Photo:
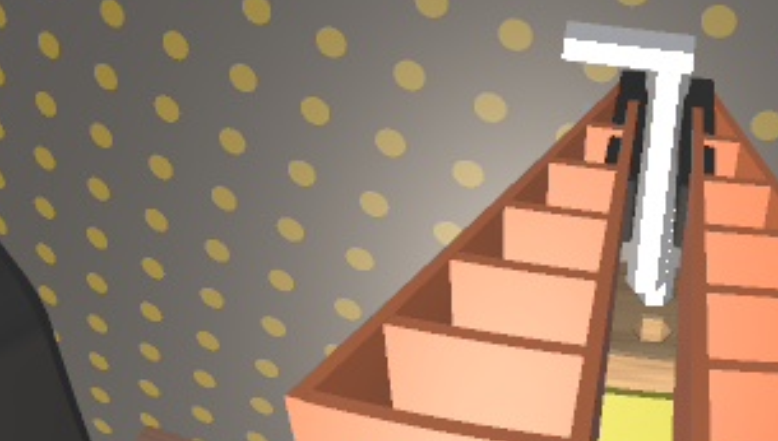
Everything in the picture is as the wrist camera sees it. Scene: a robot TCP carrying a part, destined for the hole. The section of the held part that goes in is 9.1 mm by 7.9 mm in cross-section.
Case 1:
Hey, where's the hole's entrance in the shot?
[652, 327]
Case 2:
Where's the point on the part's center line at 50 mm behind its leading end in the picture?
[665, 105]
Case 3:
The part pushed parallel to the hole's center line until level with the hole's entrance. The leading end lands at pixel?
[639, 339]
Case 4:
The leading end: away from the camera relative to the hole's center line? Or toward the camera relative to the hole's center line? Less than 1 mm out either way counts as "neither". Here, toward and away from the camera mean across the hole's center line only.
toward
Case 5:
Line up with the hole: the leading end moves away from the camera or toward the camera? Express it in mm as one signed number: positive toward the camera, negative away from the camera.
-5.1
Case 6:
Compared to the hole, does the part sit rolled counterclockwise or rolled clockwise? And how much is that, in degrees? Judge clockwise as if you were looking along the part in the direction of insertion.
0 deg
